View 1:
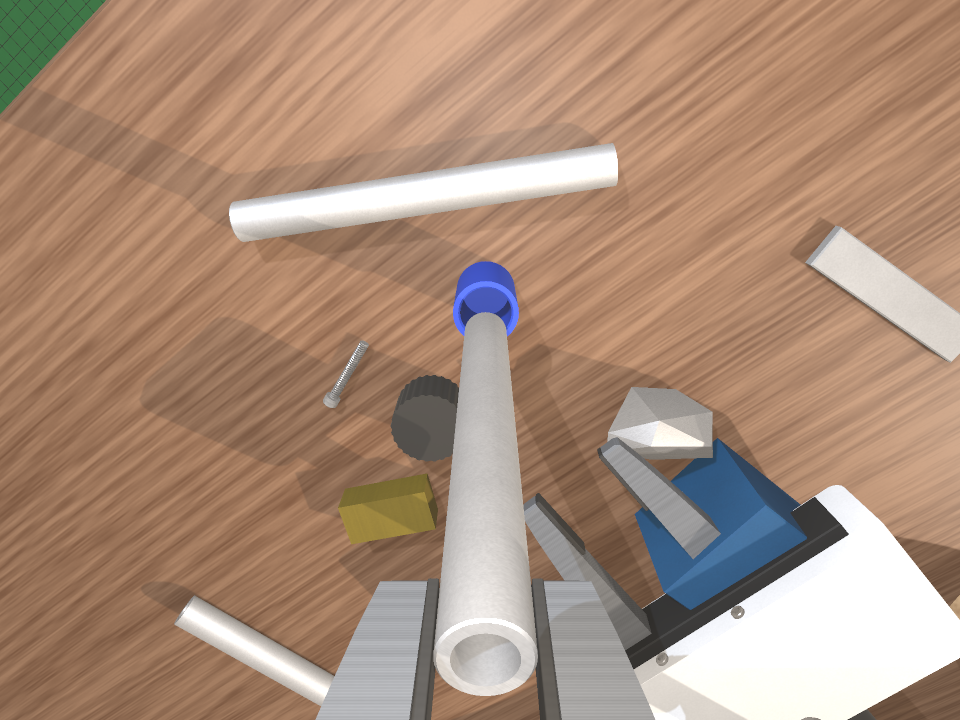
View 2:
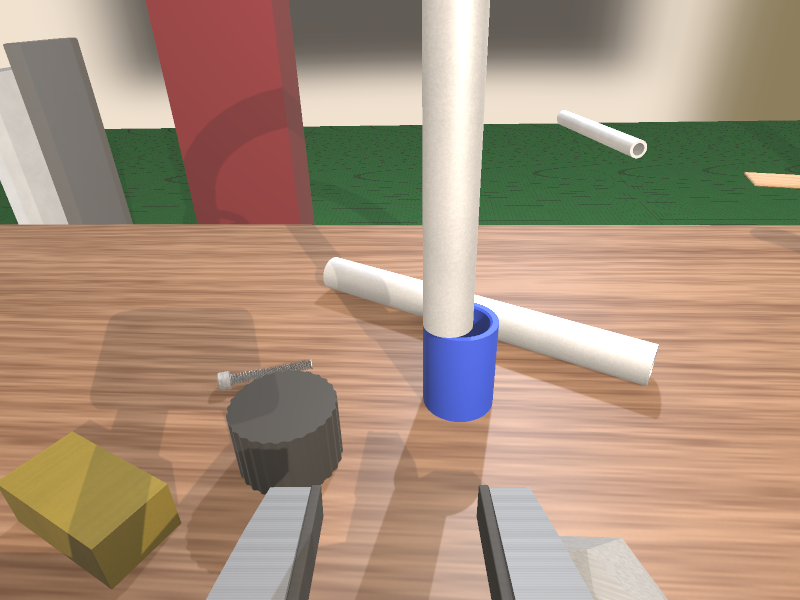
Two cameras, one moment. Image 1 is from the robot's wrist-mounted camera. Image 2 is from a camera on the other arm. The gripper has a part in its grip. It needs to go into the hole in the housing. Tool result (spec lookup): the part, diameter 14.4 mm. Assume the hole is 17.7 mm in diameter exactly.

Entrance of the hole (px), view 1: [485, 313]
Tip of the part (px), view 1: [485, 332]
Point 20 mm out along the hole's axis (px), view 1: [485, 332]
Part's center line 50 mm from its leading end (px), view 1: [485, 393]
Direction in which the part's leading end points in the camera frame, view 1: [0.00, -0.38, 0.93]
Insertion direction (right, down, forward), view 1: [0.00, -0.38, 0.93]
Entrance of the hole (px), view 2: [460, 319]
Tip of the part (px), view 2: [447, 323]
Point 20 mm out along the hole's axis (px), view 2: [463, 259]
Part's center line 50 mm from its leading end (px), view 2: [452, 149]
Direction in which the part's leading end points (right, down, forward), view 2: [0.03, 0.87, 0.50]
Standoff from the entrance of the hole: 1.6 mm
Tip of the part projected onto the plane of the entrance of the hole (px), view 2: [447, 328]
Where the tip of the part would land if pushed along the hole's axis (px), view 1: [485, 330]
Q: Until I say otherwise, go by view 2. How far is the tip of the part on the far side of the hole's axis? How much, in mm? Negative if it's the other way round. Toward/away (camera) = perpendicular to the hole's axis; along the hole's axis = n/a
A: -5.1
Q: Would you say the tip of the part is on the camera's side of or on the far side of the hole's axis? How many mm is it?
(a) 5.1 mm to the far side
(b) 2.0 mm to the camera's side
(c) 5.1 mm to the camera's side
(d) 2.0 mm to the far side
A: c
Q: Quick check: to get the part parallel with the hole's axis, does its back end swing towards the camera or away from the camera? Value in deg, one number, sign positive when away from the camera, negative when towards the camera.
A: 0.0
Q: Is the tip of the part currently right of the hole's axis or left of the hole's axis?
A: Left
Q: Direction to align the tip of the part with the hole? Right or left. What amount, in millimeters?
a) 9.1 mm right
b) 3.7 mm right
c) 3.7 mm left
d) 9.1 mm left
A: b
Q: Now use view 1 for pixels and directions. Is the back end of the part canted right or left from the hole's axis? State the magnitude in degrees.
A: 0.0 degrees
